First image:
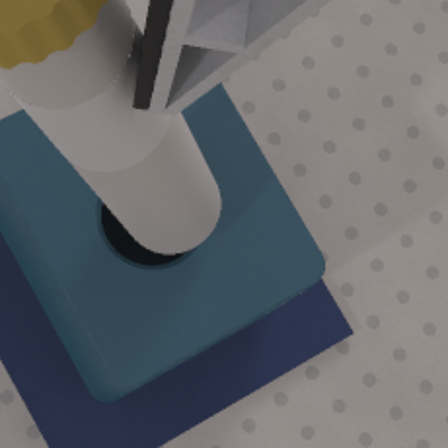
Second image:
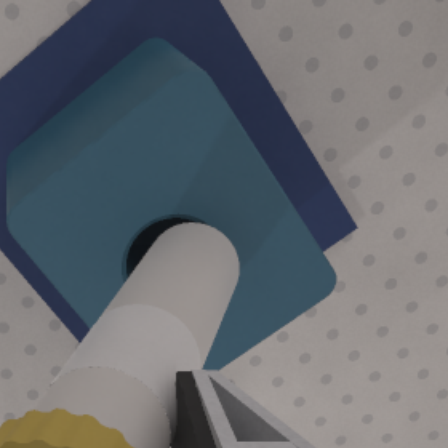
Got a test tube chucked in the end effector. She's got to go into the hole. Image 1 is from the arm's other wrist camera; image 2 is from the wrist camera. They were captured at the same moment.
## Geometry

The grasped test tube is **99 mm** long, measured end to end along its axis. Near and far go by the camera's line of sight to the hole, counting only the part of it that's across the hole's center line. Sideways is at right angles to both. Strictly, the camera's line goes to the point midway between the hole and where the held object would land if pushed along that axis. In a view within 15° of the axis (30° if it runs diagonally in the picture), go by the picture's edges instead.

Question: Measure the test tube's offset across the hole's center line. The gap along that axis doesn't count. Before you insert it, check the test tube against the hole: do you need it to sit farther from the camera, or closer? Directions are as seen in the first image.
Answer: Closer
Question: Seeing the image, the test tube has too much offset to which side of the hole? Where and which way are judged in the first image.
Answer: The right
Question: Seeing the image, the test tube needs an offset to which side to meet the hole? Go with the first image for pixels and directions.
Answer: The left
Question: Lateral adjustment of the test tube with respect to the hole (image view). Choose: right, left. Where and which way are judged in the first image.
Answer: Left
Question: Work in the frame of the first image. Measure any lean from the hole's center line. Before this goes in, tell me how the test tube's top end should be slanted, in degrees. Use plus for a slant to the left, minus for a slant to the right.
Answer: -19°
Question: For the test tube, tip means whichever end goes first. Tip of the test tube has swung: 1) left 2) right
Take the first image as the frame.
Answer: 2
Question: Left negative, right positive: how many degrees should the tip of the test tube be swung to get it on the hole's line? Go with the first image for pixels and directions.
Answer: -19°
